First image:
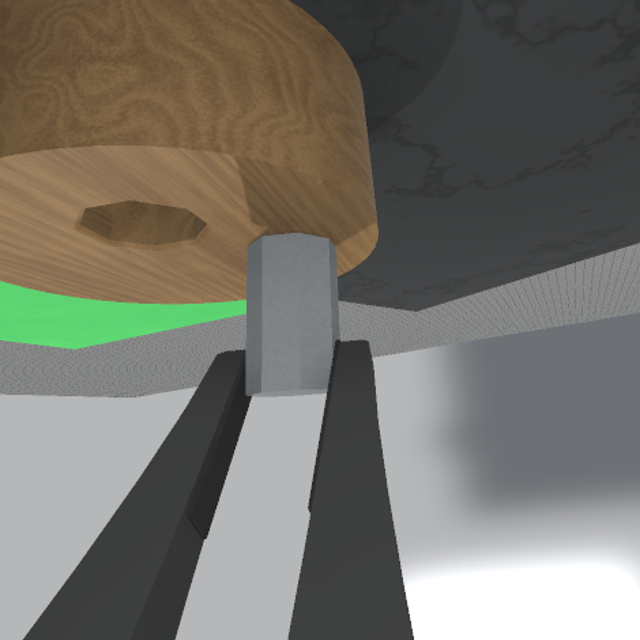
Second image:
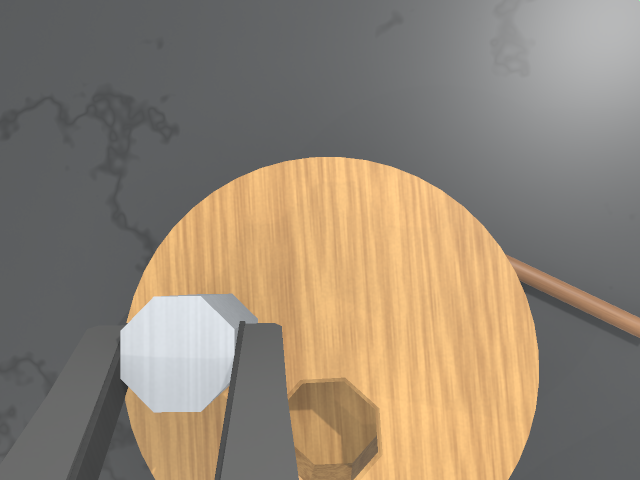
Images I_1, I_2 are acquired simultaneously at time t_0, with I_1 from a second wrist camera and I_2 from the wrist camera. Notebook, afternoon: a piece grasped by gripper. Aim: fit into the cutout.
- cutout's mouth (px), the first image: [145, 228]
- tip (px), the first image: [292, 248]
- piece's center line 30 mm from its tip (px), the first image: [294, 366]
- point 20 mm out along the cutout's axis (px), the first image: [143, 317]
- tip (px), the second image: [214, 337]
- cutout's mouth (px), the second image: [326, 434]
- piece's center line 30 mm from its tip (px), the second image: [185, 350]
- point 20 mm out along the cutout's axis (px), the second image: [319, 457]
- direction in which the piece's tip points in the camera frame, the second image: [0.03, 0.07, 1.00]
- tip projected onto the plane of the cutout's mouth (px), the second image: [215, 337]
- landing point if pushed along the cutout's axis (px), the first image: [292, 245]
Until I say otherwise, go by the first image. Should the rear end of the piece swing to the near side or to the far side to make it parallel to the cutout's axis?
near side
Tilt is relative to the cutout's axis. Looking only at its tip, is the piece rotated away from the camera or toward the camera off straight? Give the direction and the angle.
Toward the camera, 2°
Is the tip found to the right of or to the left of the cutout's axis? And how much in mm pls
right, 32.8 mm
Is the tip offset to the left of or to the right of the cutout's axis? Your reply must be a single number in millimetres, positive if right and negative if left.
32.8
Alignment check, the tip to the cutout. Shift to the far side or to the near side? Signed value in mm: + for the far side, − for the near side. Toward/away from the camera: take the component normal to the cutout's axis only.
-10.4
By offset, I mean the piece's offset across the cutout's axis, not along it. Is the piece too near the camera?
No
